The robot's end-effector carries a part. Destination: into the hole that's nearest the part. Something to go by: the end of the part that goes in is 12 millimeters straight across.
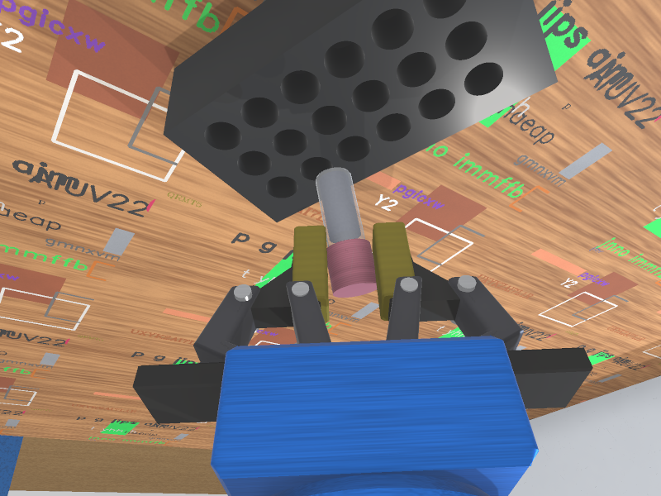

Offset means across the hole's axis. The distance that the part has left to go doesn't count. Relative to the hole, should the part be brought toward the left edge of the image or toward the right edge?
It should be brought toward the right edge.
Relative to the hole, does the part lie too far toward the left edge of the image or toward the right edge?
It lies too far toward the left edge.
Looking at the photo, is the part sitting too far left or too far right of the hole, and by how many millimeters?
Too far left, 1.0 mm
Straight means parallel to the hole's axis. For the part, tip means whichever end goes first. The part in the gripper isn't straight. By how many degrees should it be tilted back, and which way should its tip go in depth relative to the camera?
15°, tip away from the camera
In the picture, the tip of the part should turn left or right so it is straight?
right
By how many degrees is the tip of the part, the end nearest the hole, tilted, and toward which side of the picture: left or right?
4° to the left
